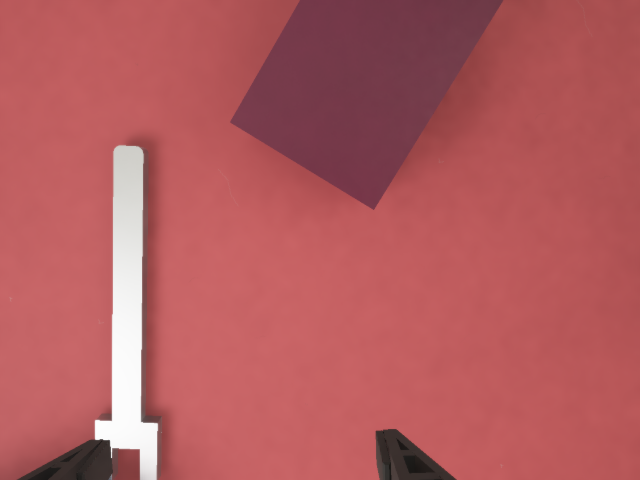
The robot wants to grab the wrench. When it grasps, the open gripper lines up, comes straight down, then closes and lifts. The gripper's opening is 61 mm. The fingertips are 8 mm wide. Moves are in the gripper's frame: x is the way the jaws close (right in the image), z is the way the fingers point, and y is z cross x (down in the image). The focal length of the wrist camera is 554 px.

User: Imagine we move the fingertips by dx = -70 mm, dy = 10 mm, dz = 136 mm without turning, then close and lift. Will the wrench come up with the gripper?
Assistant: Yes.
